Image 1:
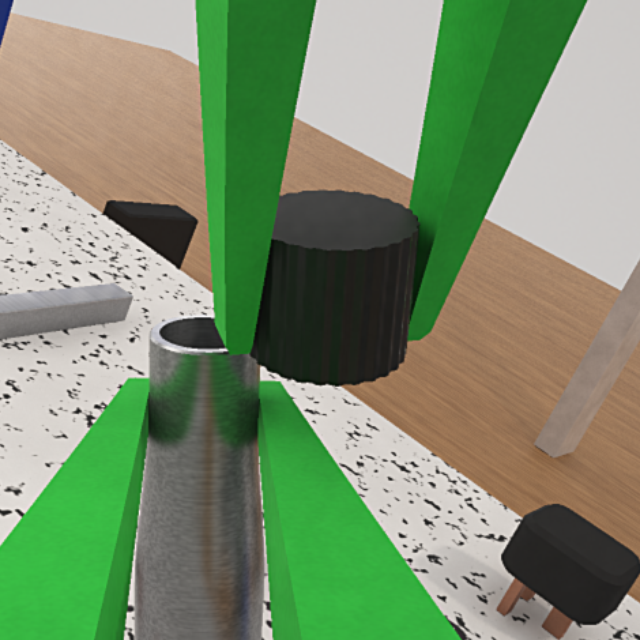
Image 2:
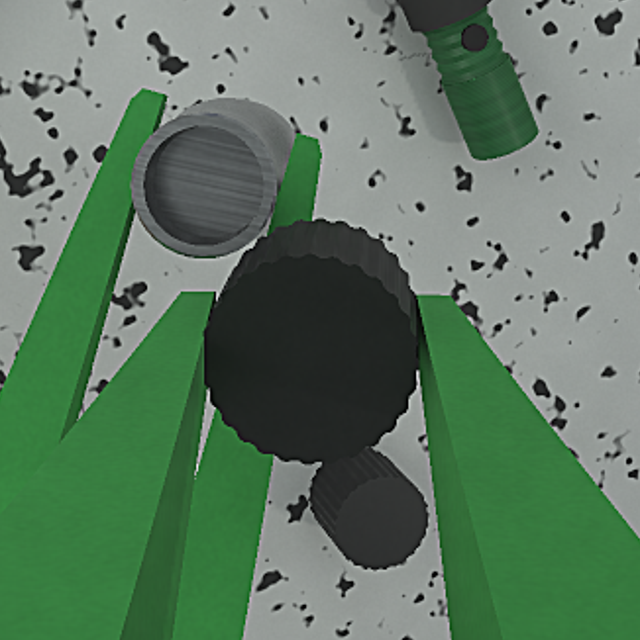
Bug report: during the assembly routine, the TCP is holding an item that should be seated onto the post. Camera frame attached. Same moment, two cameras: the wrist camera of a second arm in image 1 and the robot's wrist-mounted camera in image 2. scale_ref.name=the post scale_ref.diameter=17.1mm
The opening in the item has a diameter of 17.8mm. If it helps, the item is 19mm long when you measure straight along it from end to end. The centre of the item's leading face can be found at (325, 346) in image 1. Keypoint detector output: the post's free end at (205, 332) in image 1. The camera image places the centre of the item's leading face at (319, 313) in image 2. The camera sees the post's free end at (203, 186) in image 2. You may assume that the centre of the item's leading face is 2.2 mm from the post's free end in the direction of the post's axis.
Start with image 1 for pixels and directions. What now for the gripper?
Swing the item's tail end 7° away from the camera, pivoting on its leading end. Move the item 17.6 mm left and 9.1 mm away from the camera. Then guide it straight on.
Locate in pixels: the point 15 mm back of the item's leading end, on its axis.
(331, 247)
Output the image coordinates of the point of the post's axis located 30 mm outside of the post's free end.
(210, 133)
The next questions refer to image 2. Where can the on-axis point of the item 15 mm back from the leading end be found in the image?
(311, 349)
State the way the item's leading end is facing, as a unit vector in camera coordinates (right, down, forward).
[0.11, -0.16, 0.98]
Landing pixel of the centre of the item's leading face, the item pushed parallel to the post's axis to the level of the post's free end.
(319, 310)
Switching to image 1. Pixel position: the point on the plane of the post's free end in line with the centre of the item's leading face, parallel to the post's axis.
(324, 360)
